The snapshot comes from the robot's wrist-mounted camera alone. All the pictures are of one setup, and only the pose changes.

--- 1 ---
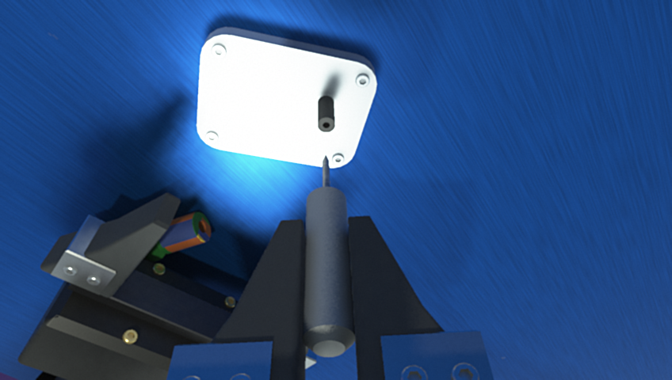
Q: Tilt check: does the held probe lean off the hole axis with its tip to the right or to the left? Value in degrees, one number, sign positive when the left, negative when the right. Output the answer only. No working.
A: 0
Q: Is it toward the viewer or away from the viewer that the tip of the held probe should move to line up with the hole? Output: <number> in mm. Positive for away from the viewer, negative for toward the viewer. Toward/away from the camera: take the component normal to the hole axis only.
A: 1.0
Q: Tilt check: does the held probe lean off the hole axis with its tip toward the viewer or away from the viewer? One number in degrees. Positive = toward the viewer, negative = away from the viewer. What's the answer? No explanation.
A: 0

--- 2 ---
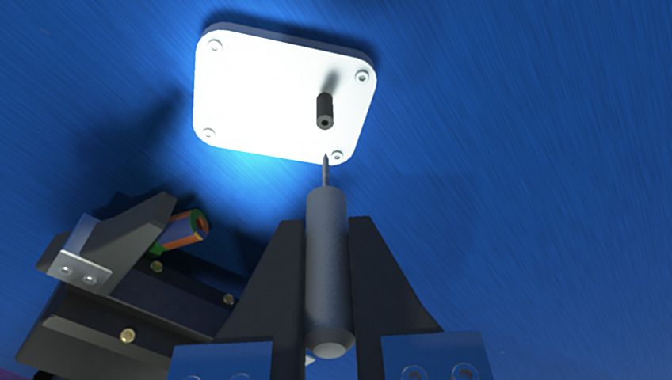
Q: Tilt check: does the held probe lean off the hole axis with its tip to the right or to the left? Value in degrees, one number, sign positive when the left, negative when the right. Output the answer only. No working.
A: 0
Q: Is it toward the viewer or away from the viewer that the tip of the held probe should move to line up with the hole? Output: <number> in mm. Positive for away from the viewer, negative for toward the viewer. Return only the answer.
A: 0.0
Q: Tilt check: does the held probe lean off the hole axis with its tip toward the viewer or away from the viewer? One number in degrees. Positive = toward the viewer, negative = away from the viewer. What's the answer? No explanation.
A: 0

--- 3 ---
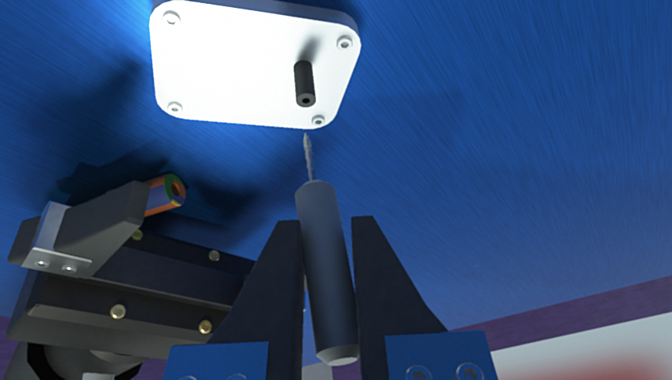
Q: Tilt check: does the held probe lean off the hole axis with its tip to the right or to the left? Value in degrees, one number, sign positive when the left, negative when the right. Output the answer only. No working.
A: 3
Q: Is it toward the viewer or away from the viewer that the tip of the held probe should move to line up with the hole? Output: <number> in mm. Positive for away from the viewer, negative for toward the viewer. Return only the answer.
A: -2.4
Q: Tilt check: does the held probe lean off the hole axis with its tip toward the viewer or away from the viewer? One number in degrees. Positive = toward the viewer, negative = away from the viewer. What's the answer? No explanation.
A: 0

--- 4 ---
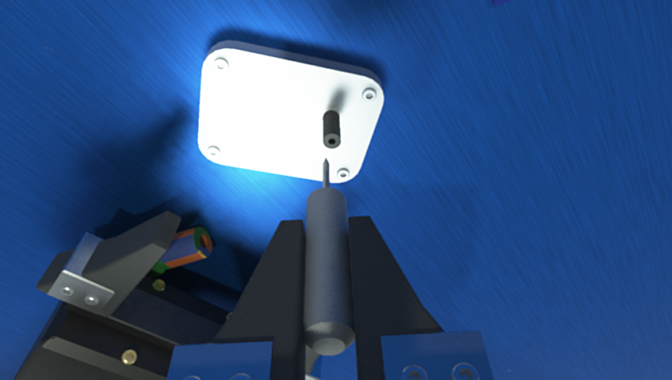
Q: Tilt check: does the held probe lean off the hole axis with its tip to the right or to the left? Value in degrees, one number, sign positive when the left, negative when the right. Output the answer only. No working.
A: 0
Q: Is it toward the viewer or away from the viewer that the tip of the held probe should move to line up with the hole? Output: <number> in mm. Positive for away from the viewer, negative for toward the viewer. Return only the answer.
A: 1.2
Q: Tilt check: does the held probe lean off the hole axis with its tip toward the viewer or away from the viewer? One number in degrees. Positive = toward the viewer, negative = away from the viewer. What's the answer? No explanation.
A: -2

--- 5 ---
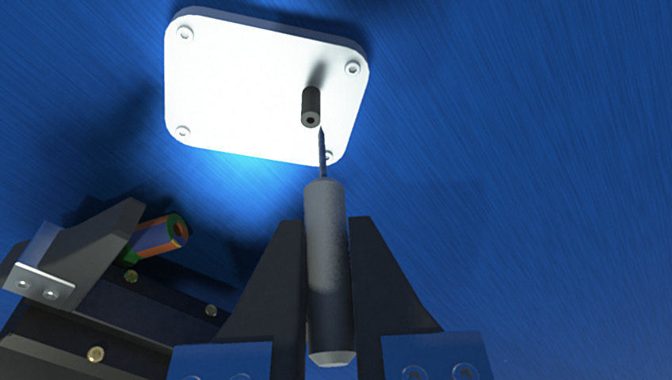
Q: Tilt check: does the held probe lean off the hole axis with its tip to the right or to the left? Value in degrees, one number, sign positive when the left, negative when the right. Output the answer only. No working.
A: 2
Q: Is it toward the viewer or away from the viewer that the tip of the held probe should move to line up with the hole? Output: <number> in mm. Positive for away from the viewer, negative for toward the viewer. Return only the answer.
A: 1.2
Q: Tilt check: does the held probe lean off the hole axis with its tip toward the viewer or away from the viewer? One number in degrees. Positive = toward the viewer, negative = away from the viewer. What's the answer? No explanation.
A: 19

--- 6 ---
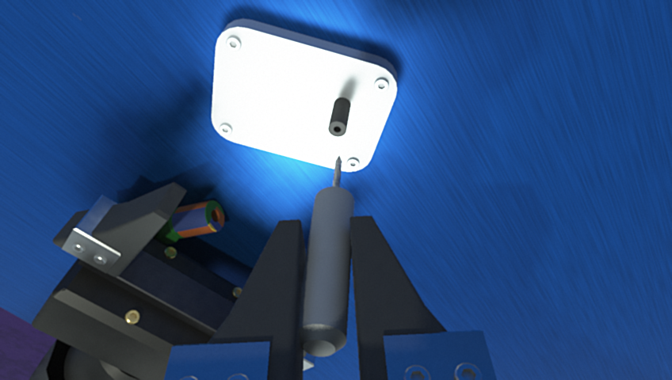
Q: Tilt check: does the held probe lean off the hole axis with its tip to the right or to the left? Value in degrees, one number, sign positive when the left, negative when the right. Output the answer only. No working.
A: 3
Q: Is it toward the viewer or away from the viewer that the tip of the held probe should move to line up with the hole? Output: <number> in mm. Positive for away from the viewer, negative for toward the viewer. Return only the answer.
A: -1.5
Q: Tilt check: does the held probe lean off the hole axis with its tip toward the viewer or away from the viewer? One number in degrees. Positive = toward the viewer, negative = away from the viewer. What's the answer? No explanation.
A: -2

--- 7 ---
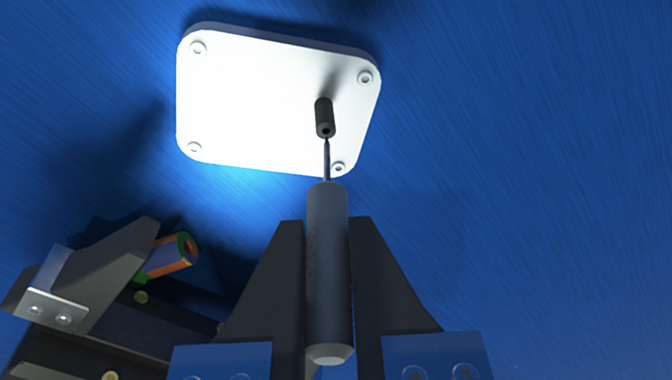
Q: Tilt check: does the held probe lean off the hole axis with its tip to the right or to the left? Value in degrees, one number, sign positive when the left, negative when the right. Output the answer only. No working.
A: -4
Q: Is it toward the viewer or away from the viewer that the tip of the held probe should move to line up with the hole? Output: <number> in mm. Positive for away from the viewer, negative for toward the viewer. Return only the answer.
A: -1.7
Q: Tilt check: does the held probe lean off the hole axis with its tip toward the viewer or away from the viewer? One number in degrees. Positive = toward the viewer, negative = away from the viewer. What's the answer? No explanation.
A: 12

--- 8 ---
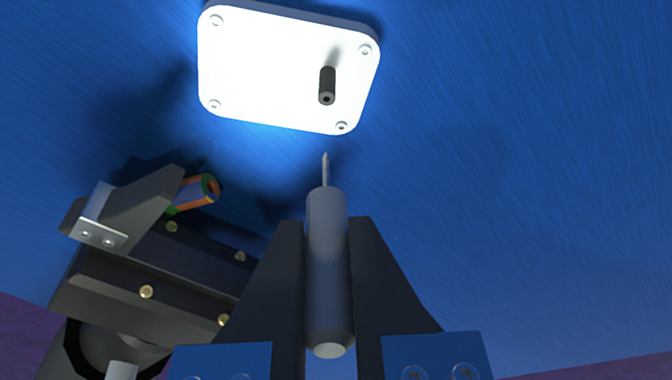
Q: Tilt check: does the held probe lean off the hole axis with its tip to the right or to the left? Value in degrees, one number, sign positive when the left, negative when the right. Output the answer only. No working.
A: 2
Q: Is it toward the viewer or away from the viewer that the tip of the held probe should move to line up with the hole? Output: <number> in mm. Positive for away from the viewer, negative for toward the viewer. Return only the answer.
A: -2.1
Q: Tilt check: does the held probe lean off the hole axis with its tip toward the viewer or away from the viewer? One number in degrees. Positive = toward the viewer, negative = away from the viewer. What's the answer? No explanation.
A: -8
